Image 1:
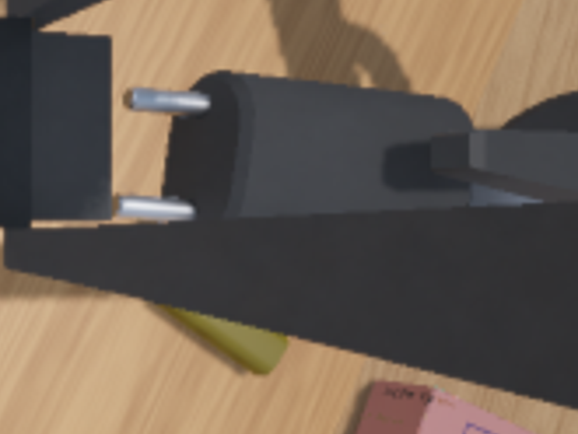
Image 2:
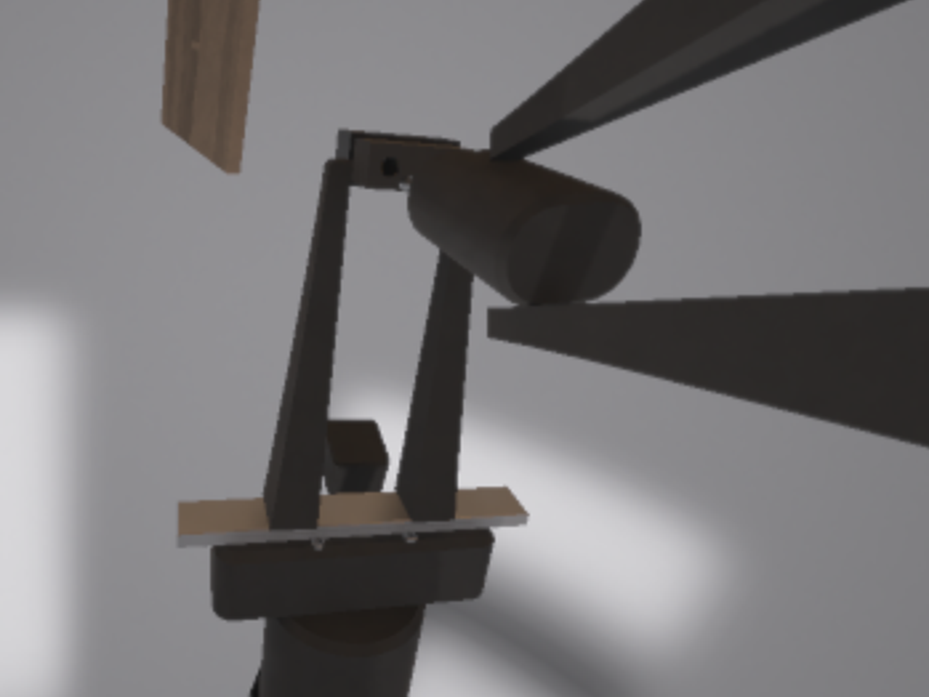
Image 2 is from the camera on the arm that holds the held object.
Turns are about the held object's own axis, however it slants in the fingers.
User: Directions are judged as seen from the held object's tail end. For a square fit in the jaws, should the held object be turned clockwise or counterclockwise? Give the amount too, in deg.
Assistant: 8 degrees clockwise
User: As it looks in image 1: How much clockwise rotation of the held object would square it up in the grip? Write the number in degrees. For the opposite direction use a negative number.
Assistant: -8
